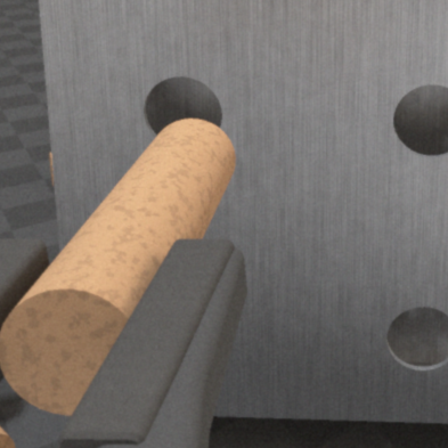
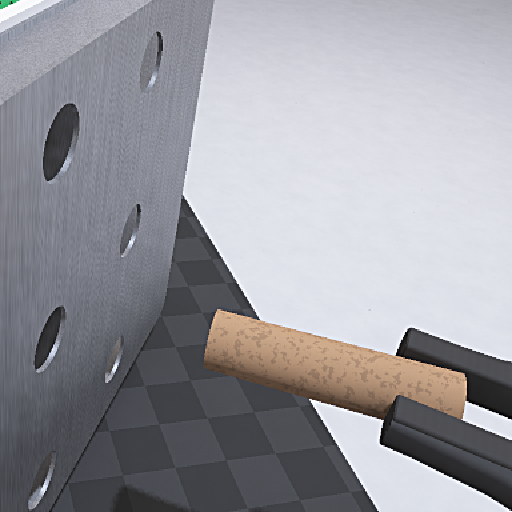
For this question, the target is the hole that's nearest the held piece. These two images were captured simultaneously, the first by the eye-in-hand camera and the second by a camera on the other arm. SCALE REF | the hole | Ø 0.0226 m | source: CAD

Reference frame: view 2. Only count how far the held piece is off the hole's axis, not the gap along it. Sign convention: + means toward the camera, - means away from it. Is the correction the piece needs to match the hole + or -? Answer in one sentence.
The correction is +.

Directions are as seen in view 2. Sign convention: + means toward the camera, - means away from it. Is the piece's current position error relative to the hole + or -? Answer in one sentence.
The error is -.

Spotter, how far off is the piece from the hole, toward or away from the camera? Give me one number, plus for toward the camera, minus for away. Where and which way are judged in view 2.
-6 mm

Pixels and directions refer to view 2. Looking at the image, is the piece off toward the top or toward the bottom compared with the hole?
It's off toward the top of the image.

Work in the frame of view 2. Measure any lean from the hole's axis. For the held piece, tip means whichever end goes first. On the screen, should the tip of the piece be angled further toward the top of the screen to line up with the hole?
Yes

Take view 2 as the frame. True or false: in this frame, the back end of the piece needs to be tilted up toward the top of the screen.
False
